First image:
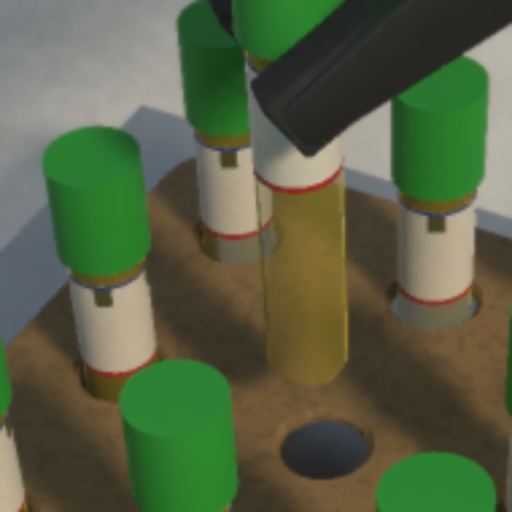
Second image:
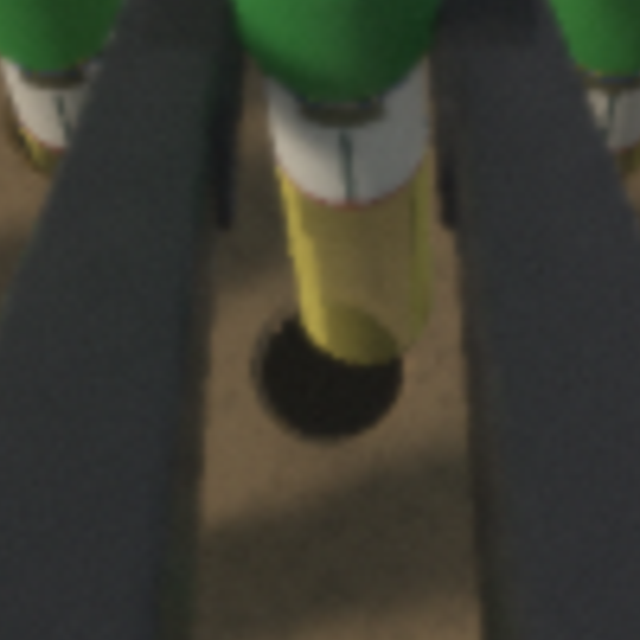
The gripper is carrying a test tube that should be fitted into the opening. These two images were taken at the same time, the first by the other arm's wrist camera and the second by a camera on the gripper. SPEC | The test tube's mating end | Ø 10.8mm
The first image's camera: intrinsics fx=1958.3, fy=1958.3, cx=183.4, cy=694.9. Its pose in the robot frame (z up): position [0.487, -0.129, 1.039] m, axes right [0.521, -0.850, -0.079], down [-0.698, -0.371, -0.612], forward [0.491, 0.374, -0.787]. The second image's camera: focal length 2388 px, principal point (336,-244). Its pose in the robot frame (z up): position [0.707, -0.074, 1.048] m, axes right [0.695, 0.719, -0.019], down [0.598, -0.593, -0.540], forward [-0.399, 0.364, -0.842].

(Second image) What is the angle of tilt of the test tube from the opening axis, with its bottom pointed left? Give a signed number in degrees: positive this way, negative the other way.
-1.4
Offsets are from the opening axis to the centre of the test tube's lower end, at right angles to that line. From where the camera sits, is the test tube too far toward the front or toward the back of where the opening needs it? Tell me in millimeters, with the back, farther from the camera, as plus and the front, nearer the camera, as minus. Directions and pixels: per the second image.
+1 mm
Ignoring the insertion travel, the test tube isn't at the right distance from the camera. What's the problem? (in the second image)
It's too far from the camera.
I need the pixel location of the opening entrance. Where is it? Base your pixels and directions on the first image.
(323,442)
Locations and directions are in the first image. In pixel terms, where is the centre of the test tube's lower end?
(308,360)
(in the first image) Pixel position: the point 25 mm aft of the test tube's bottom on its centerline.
(300,215)
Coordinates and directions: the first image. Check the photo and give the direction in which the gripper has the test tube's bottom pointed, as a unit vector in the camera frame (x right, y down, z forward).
[0.09, 0.59, 0.80]
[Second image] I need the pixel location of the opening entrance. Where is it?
(332,365)
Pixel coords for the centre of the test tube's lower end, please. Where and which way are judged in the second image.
(366,303)
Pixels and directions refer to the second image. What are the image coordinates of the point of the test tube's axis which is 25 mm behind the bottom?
(355,181)
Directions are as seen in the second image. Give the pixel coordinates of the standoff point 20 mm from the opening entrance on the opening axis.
(327,284)
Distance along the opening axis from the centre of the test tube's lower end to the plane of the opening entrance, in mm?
13 mm
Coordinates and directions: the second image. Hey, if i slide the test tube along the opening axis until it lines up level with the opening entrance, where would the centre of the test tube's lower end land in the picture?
(367,355)
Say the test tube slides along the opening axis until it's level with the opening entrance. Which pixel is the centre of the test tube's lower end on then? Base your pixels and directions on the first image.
(310,429)
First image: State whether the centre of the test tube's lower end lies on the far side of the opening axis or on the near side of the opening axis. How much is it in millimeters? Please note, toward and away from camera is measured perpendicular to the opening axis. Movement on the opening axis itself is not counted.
3 mm to the far side
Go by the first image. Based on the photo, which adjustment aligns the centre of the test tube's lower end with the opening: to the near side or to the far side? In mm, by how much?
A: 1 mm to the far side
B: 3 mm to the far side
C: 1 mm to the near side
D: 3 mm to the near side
D
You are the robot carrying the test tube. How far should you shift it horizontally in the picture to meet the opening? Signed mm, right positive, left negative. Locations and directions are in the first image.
+2 mm
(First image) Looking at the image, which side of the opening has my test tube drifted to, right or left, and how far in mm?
Left, 2 mm
